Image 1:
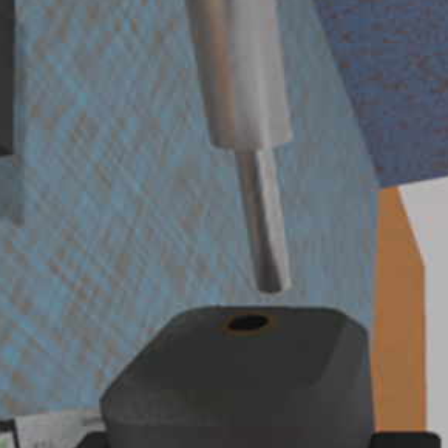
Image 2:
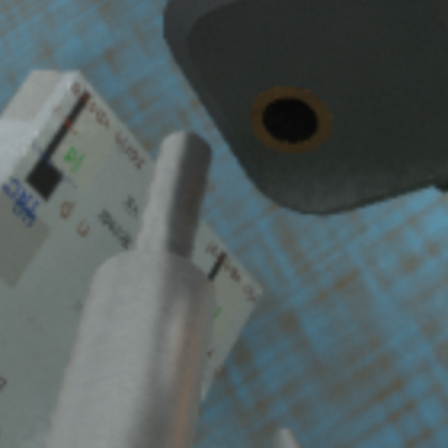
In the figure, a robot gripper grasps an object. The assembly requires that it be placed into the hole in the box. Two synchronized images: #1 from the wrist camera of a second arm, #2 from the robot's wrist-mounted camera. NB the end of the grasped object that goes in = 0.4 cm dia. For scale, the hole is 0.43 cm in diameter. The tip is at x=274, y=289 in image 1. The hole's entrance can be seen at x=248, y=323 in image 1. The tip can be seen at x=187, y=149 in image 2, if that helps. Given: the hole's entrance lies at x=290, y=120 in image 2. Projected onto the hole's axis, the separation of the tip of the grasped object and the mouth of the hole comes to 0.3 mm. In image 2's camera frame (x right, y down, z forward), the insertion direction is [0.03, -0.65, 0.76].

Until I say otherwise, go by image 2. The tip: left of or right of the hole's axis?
Left
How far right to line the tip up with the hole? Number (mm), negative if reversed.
+6.9
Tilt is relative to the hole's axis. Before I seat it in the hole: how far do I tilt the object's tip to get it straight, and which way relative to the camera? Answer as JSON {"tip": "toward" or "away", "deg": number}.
{"tip": "toward", "deg": 3.7}
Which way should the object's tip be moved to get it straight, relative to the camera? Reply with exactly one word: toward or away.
toward
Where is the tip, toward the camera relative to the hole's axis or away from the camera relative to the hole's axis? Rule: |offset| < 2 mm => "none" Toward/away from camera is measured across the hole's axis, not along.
Away
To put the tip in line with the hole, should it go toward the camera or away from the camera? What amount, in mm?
Toward, 5.1 mm
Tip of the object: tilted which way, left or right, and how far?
2.8° to the left
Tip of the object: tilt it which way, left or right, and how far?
2.8° to the right
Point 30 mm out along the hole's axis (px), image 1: x=198, y=20
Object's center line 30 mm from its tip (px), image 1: x=233, y=14
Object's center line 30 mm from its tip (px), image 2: x=124, y=425
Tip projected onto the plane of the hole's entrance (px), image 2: x=188, y=147
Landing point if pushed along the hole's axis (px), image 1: x=274, y=291
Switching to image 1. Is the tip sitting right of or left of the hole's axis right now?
Right
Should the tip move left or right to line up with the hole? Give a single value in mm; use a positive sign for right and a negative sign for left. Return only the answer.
-3.4
